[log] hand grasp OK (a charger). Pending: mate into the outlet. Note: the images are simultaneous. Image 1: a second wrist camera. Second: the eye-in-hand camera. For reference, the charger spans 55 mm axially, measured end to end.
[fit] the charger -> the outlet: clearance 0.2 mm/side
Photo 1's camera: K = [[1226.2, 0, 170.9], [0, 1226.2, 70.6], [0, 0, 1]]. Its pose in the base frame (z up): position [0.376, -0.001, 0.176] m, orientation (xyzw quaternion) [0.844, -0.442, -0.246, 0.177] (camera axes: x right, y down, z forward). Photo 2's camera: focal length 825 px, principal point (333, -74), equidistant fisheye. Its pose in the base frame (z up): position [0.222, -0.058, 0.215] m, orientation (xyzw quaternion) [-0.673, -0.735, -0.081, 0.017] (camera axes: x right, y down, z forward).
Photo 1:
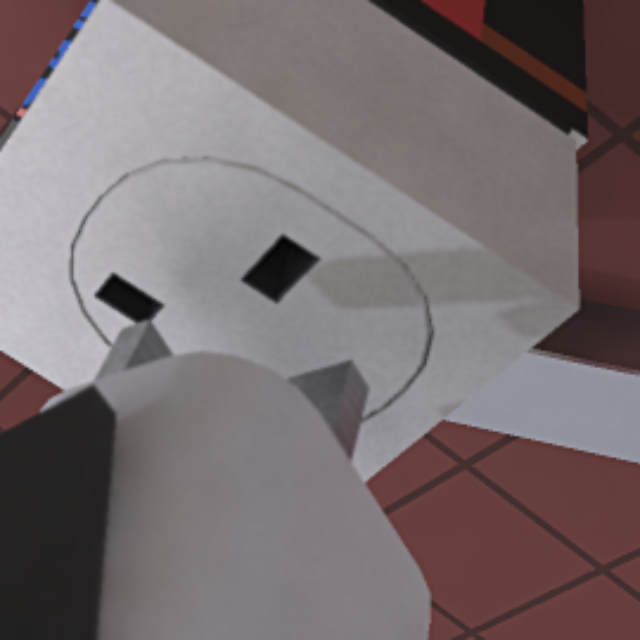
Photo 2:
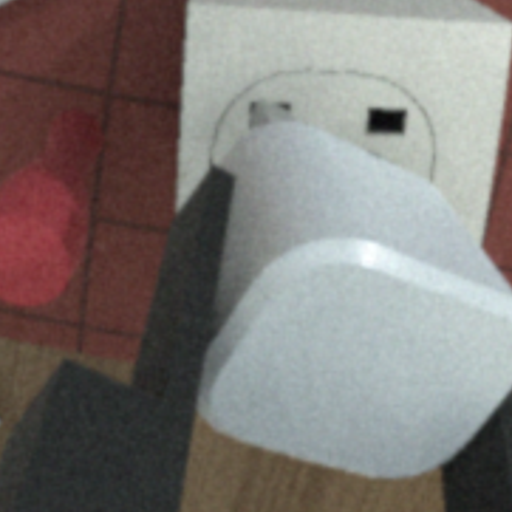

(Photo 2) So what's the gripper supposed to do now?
Swing the charger's tail end 3 degrees left and 4 degrees to the near side, pivoting on its tip. Turn it 26 degrees counterclockwise, as seen from its tail end. Shift the charger 5.7 mm right and 2.4 mm to the far side. Then guide it straight in.
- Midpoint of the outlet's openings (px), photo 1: (245, 305)
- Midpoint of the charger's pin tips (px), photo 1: (270, 396)
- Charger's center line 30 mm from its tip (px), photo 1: (194, 615)
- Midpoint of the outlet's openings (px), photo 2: (324, 166)
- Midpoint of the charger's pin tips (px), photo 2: (296, 183)
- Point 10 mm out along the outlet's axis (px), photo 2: (330, 186)
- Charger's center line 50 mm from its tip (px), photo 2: (365, 357)
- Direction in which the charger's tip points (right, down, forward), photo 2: [-0.21, -0.15, 0.97]
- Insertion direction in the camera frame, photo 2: [-0.13, -0.10, 0.99]
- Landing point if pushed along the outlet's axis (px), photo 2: (291, 163)
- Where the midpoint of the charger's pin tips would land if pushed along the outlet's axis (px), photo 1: (287, 335)
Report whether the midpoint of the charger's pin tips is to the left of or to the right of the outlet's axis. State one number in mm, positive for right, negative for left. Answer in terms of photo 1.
5.6
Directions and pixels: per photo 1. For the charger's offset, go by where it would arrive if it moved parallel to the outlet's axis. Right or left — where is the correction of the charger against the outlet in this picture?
Left
